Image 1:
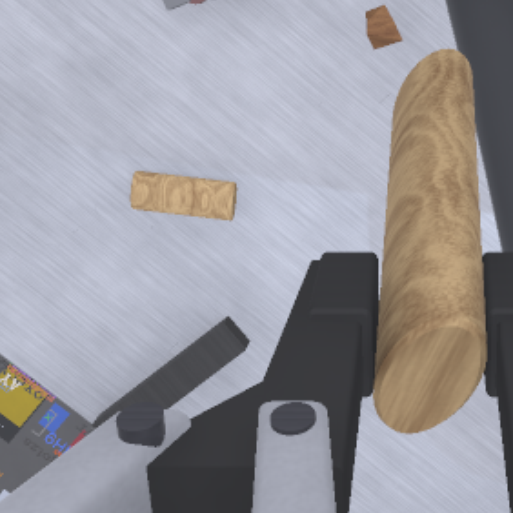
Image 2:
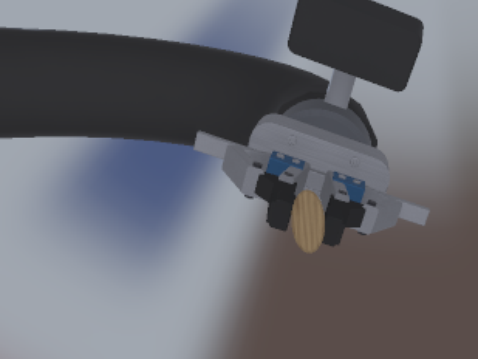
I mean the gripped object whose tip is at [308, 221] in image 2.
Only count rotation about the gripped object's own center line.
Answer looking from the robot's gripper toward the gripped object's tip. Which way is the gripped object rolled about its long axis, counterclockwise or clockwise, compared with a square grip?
Clockwise
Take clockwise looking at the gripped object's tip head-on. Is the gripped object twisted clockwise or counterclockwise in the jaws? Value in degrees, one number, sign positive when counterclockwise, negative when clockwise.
+19
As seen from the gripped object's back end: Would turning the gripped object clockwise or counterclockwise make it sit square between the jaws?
Counterclockwise
